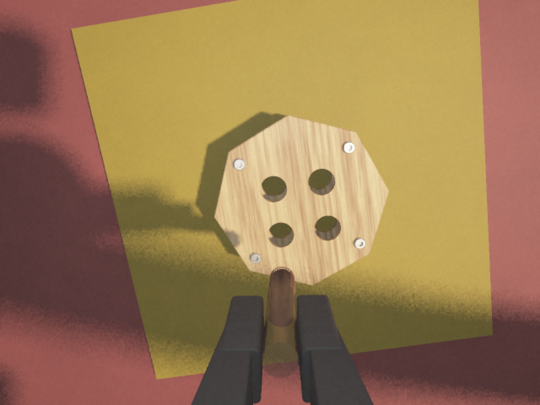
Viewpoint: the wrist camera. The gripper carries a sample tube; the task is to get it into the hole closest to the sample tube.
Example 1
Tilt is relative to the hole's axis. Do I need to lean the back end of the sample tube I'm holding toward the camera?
No.
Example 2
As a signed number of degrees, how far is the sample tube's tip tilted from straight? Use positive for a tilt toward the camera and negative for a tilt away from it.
-2°
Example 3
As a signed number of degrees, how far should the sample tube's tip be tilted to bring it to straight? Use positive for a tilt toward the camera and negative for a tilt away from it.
+2°
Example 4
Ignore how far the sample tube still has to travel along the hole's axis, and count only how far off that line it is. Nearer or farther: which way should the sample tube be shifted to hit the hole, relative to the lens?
Nearer
